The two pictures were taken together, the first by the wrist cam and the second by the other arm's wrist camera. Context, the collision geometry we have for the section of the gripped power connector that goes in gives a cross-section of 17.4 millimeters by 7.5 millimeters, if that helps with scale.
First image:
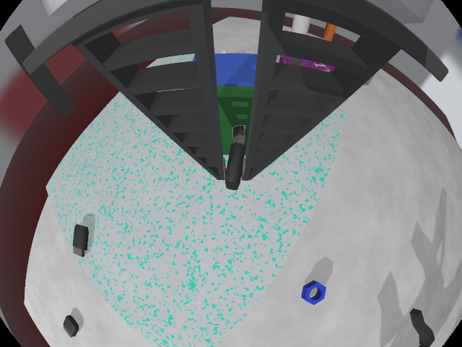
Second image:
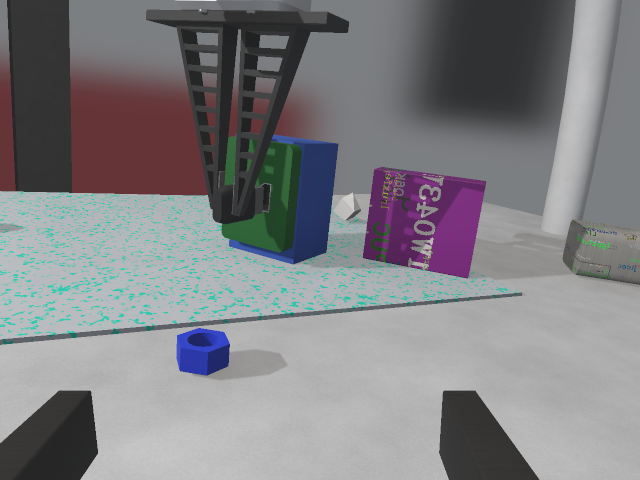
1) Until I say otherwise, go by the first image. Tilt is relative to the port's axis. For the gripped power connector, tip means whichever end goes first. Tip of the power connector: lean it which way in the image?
Left
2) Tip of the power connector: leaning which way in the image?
Right
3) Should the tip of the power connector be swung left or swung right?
It should be swung left.
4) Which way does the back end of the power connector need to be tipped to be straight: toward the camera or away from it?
The back end needs to be tipped toward the camera.
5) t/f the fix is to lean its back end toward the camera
true
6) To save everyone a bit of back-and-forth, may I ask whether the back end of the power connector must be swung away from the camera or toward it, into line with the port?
Toward
